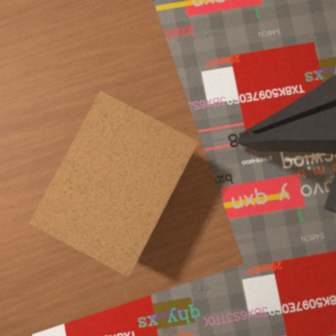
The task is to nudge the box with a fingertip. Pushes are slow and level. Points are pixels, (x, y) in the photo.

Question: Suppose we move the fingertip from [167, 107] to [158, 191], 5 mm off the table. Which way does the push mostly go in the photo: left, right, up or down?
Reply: down

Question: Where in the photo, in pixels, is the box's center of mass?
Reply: [111, 182]

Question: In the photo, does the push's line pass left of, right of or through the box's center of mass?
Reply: Right of it

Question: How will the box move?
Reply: It slides, and turns clockwise by about 35° (seen from above).
